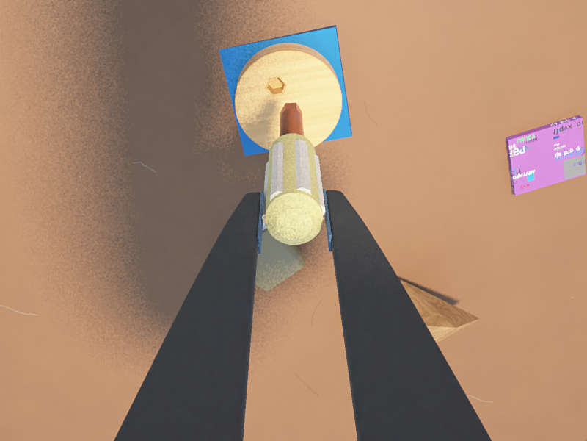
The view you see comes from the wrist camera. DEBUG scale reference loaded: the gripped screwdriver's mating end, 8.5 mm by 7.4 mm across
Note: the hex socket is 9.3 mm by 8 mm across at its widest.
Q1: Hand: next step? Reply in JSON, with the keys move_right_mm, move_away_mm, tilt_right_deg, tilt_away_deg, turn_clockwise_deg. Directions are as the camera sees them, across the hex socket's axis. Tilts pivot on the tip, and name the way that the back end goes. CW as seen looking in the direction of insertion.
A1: {"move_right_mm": -6.3, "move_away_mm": 14.0, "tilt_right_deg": 1, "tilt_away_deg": 3, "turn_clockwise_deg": -9}
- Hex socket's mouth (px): (275, 86)
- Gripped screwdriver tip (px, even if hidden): (291, 111)
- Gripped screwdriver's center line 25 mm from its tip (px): (291, 132)
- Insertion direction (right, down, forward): [-0.03, -0.50, 0.87]
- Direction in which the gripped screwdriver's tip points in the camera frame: [-0.01, -0.45, 0.89]
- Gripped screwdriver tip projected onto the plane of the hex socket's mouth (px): (287, 58)
